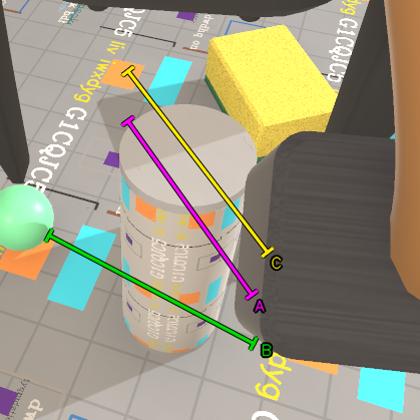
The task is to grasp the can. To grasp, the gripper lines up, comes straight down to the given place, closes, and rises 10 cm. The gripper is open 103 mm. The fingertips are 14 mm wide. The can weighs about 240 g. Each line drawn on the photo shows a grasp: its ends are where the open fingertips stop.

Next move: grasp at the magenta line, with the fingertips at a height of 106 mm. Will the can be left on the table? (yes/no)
no
